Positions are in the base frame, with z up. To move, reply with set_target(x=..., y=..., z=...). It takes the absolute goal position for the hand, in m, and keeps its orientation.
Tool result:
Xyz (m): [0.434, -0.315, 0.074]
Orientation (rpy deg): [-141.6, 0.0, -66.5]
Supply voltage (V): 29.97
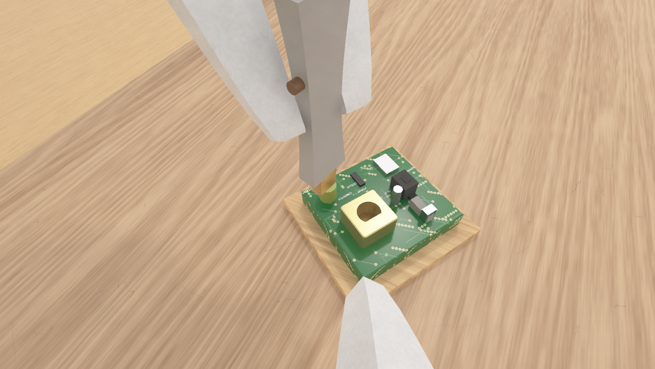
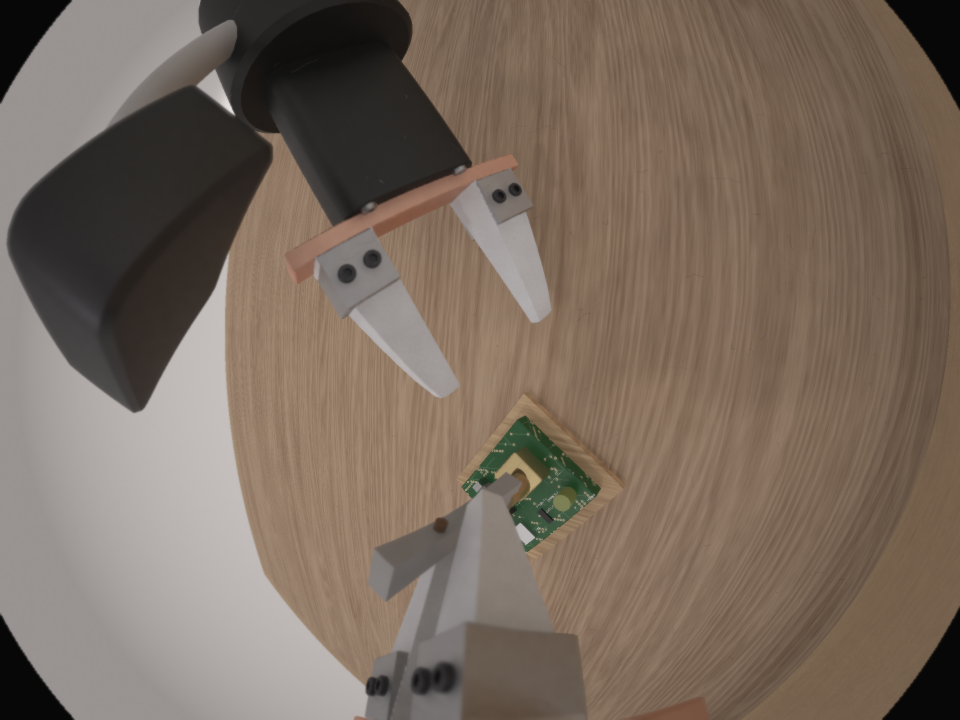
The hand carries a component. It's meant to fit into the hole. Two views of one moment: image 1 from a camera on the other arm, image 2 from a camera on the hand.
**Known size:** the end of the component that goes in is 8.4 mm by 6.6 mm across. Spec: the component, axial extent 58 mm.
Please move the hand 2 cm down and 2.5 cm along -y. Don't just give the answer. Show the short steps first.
Now at [0.434, -0.315, 0.074]
Move by [0.000, -0.025, -0.020]
x: 0.434 + 0.000 = 0.434
y: -0.315 - 0.025 = -0.340
z: 0.074 - 0.020 = 0.054
=> set_target(x=0.434, y=-0.340, z=0.054)
